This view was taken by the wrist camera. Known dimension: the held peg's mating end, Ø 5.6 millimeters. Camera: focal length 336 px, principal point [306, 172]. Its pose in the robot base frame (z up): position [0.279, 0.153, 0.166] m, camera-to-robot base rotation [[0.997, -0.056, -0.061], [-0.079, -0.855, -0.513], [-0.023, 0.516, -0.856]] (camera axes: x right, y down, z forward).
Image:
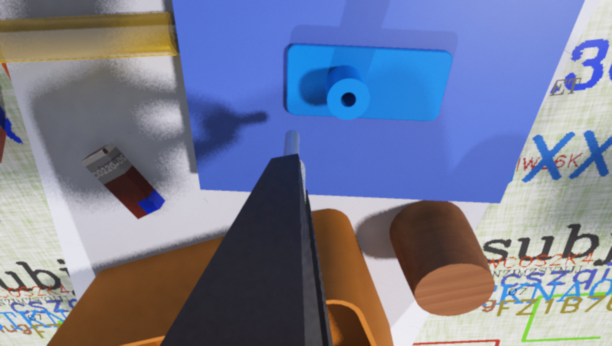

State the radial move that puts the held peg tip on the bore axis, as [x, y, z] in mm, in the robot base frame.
[22.2, 12.3, 0.0]

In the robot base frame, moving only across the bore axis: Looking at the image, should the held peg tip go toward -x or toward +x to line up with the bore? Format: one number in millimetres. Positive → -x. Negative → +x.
-22.2

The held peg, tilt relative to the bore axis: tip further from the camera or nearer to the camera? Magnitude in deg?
1° nearer

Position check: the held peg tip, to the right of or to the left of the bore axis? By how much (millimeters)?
21.9 mm left

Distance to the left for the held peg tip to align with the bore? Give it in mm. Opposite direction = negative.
-21.9

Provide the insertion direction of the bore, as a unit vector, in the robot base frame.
[0.00, 0.00, -1.00]

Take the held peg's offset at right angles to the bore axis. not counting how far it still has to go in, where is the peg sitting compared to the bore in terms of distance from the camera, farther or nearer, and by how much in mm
farther, 12.9 mm

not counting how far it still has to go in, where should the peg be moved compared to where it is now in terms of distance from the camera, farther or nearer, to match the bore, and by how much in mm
nearer, 12.9 mm

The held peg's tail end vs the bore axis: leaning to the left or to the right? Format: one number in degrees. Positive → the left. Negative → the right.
-2

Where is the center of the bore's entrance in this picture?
[348, 99]

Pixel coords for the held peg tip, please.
[292, 135]

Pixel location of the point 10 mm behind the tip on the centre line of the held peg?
[291, 147]

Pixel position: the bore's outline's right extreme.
[356, 99]

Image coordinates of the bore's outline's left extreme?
[340, 100]

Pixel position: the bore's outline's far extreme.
[348, 107]

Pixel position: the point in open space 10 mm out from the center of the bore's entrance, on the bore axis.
[350, 109]

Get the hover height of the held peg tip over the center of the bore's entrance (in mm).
1.8

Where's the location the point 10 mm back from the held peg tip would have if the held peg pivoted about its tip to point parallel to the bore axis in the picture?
[290, 146]

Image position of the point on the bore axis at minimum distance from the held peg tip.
[348, 101]

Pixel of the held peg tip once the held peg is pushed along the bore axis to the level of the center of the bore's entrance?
[292, 133]

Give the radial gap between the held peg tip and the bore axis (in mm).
25.4
